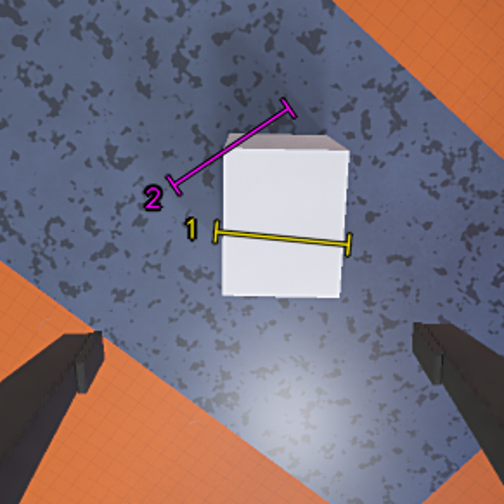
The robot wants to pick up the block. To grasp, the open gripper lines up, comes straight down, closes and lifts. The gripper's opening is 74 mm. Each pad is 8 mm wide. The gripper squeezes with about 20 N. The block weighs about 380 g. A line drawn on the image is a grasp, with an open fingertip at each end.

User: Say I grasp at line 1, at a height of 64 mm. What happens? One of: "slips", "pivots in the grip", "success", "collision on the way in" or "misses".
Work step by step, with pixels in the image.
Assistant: Open fingertips: (216, 231) and (348, 244)
Way in: clear.
The fingers overlap it by 26 mm from their tips.
Width at the pads: 62 mm
Once gripped, the pads press on it about 5° from head-on.
Weight: about 380 g
Center of mass: (279, 207), 13 mm horizontally from the middle of where it's gripped
The pads can hold that.
Answer: success
